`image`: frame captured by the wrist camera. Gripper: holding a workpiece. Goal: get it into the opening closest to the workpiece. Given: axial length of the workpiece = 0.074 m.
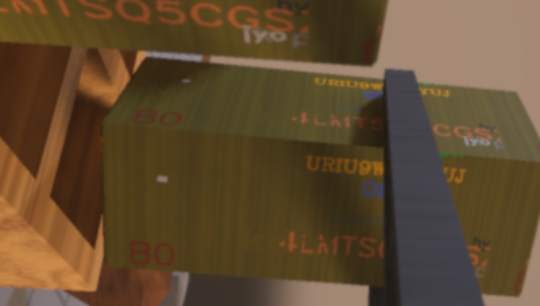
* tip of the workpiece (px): x=124, y=155
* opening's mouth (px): x=92, y=146
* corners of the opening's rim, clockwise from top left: x=91, y=34, x=125, y=110, x=94, y=250, x=49, y=196
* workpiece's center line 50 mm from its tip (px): x=395, y=178
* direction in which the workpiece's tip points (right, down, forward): [-0.99, -0.10, -0.08]
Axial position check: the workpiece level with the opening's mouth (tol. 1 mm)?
no
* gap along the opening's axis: 7.1 mm
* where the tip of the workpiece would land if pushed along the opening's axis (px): x=84, y=152
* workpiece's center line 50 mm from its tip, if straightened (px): x=396, y=171
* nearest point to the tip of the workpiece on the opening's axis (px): x=131, y=149
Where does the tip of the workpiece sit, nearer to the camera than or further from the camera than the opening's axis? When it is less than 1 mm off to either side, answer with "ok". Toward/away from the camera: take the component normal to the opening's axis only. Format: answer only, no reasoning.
nearer
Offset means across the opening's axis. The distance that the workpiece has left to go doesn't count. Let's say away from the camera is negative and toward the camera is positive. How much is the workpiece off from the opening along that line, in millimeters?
+4.7 mm
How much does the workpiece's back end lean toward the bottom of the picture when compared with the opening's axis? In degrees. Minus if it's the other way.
1
